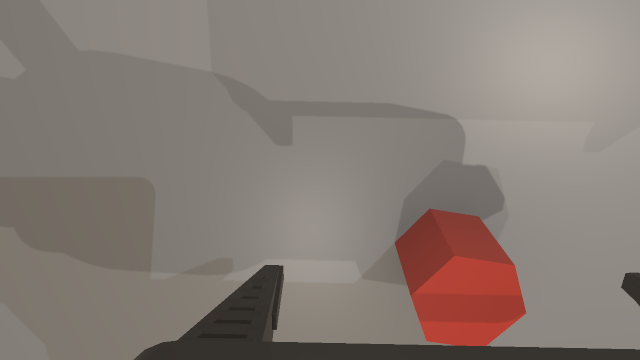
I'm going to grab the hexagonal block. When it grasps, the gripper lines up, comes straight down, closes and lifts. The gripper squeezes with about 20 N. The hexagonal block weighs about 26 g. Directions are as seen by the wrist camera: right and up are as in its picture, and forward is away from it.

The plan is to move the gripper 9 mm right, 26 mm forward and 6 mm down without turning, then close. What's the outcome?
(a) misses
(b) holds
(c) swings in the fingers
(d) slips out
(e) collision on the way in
b
